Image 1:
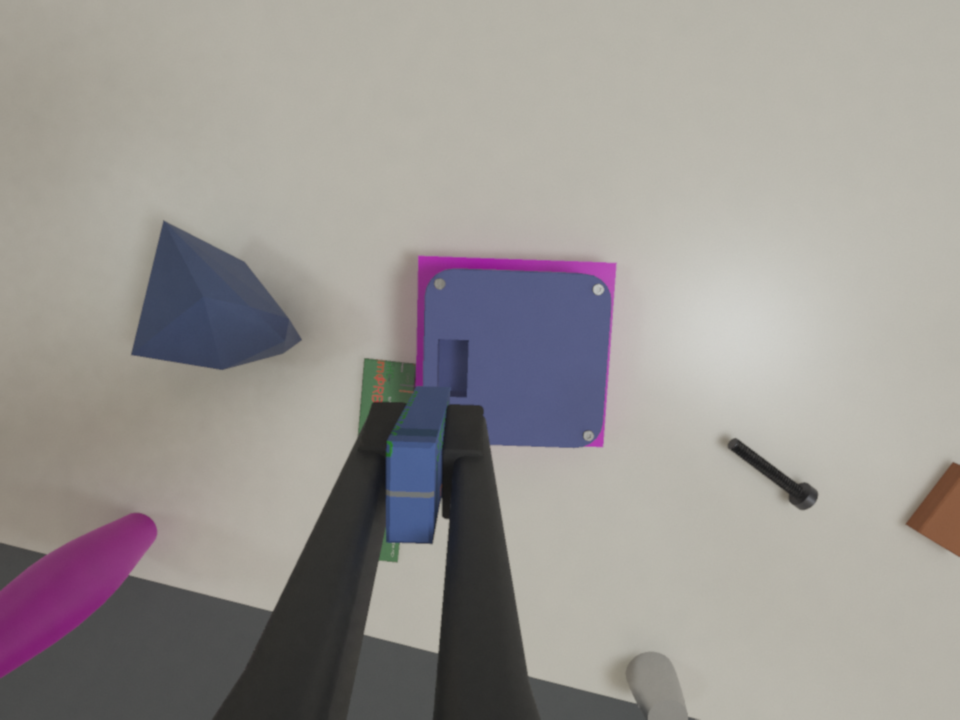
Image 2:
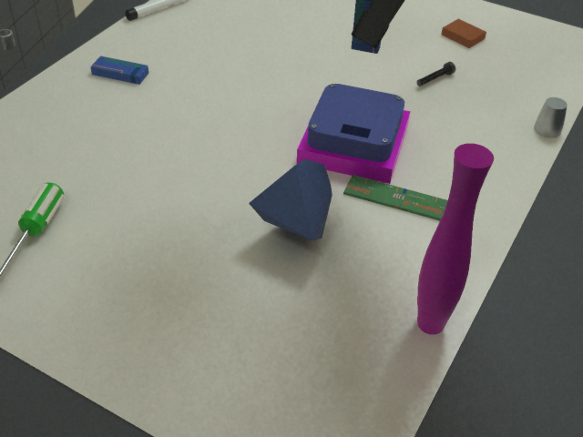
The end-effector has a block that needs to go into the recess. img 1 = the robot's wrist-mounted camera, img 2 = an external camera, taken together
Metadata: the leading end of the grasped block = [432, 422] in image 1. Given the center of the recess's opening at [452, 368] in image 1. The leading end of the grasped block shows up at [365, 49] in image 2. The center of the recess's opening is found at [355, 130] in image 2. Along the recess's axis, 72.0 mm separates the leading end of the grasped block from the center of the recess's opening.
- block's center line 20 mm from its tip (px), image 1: [425, 446]
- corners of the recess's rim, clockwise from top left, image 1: [437, 339], [468, 340], [466, 397], [436, 396]
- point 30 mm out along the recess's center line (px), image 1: [447, 385]
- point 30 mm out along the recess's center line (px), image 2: [359, 98]
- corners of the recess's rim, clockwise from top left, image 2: [343, 123], [371, 129], [367, 138], [339, 132]
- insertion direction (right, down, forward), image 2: [-0.03, 0.72, 0.69]
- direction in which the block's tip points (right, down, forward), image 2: [-0.03, 0.72, 0.69]
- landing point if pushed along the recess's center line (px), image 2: [356, 132]
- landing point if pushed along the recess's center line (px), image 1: [448, 370]
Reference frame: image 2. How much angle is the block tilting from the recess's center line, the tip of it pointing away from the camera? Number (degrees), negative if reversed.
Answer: +0.1
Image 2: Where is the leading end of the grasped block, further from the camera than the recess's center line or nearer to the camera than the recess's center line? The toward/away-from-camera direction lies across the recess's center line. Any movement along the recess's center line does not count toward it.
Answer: nearer
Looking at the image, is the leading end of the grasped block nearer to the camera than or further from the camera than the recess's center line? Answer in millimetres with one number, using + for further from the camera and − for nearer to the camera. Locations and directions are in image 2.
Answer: -1
